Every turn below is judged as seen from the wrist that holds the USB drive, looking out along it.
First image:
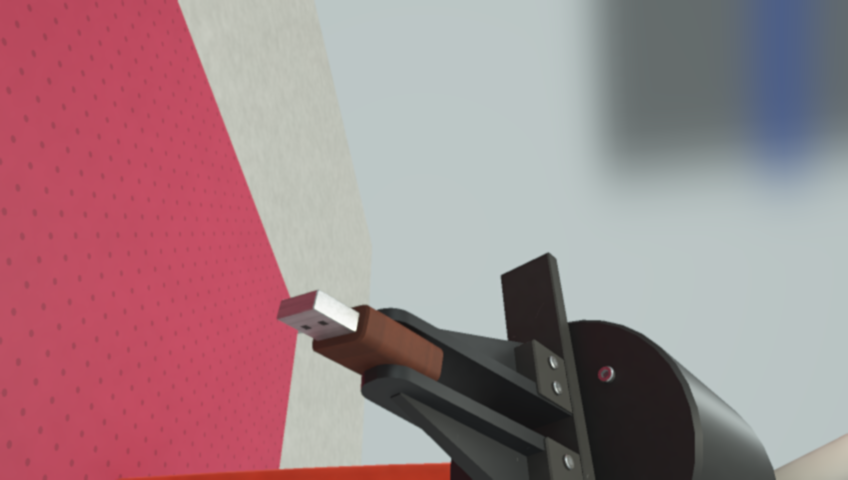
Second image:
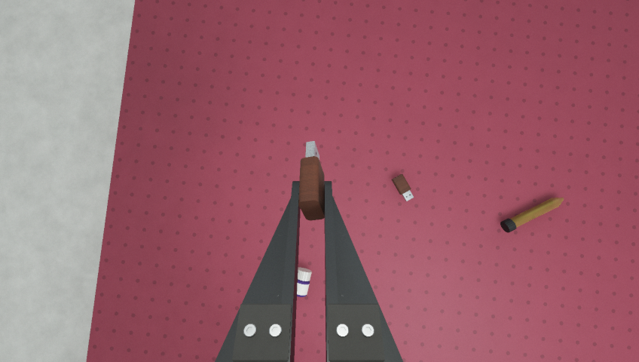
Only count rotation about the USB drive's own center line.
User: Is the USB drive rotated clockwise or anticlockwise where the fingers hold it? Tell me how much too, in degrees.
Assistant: 12 degrees anticlockwise
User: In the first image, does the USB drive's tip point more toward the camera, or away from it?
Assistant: Toward
